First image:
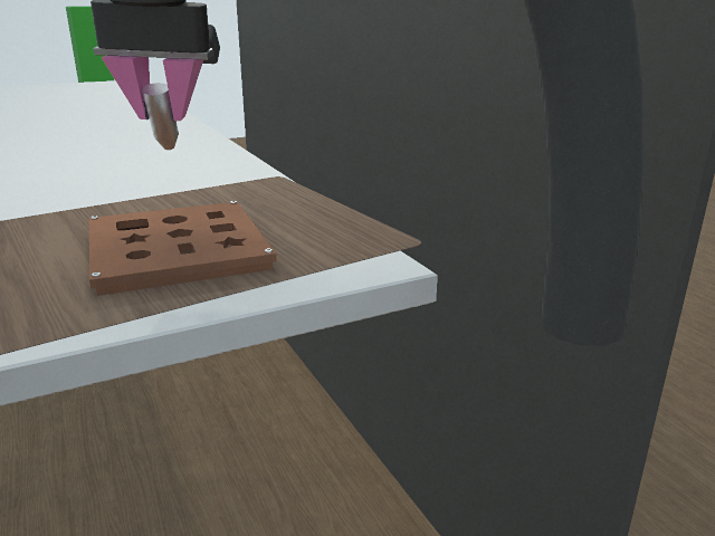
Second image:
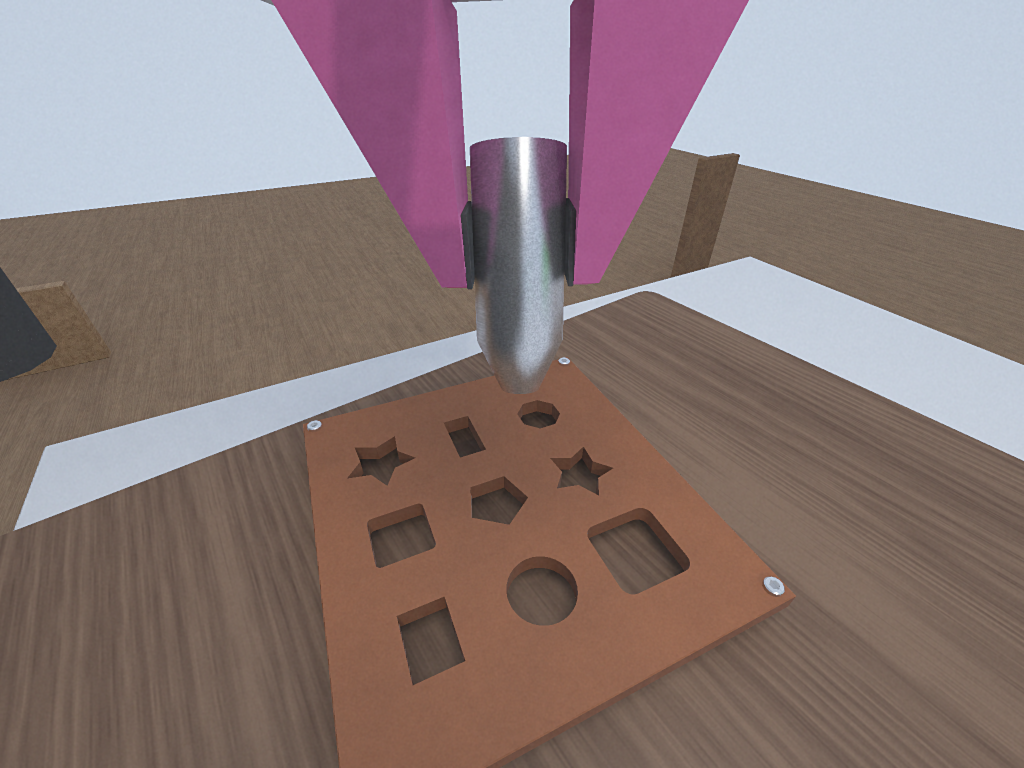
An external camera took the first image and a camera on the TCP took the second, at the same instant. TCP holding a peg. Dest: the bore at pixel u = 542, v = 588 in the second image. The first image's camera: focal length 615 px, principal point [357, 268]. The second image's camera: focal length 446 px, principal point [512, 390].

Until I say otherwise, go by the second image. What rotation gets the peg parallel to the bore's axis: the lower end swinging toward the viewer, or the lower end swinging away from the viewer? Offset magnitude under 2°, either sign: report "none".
Away
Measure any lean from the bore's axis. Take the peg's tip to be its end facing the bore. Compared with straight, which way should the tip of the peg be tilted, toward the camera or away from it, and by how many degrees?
Away from the camera, 20°
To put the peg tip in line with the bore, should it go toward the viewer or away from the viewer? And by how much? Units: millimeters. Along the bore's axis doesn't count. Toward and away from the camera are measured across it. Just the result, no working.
Toward, 15.6 mm
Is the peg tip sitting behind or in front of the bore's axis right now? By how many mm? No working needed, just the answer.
Behind, 15.6 mm
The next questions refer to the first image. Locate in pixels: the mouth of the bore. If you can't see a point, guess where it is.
[174, 219]
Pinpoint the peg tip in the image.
[169, 147]
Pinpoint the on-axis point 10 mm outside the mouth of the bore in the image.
[173, 210]
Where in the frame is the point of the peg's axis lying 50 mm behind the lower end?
[157, 98]
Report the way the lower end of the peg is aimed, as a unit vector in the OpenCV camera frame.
[-0.01, 0.73, 0.69]
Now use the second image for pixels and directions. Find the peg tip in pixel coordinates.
[520, 388]
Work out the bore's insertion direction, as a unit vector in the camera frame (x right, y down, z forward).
[0.00, 0.79, 0.62]
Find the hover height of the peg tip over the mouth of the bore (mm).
77.6 mm
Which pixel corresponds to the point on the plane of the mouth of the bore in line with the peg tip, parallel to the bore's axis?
[517, 547]
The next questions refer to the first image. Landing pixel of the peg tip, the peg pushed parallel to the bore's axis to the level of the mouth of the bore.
[178, 225]
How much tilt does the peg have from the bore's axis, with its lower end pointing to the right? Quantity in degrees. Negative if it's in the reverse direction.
+6
